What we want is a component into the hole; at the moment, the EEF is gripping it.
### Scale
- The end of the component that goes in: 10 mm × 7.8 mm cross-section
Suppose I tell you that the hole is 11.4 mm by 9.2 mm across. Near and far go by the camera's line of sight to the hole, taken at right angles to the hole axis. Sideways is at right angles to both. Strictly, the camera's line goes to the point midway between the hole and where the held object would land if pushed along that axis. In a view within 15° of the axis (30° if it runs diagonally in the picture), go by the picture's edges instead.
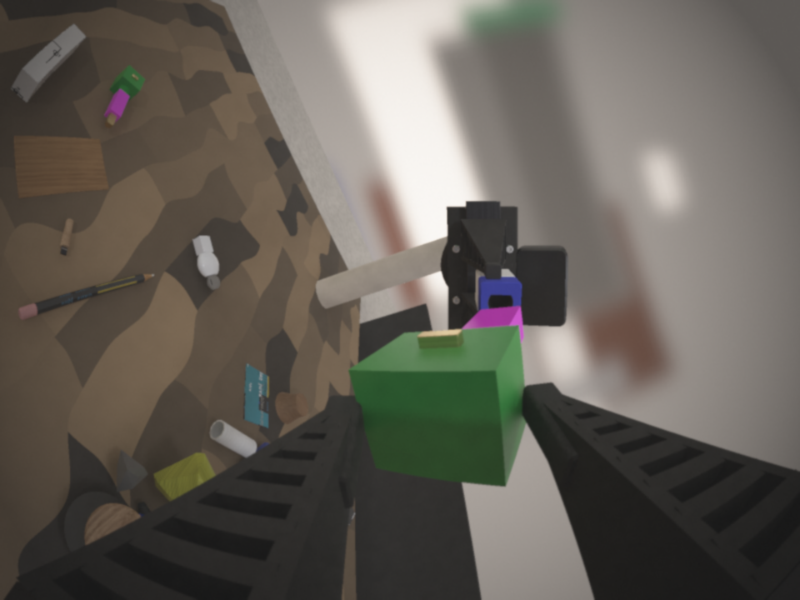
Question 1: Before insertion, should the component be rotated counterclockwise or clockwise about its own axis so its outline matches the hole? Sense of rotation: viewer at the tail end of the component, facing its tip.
clockwise
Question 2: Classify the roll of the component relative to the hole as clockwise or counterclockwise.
counterclockwise
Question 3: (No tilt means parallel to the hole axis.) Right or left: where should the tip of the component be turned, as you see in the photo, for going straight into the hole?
left
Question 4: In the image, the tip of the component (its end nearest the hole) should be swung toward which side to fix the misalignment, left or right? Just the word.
left
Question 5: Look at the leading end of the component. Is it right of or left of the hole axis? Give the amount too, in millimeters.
1 mm right
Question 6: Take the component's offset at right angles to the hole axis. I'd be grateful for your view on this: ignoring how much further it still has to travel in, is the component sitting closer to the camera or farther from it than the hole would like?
closer
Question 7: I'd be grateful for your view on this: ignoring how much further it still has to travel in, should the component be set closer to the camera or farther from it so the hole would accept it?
farther
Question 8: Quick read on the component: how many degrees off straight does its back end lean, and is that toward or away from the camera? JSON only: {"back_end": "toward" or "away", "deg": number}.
{"back_end": "toward", "deg": 10}
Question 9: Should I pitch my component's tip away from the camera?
No.
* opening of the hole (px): (500, 302)
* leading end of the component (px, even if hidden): (508, 313)
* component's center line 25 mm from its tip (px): (495, 334)
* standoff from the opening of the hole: 20 mm
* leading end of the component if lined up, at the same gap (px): (507, 316)
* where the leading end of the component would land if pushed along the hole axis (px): (502, 300)
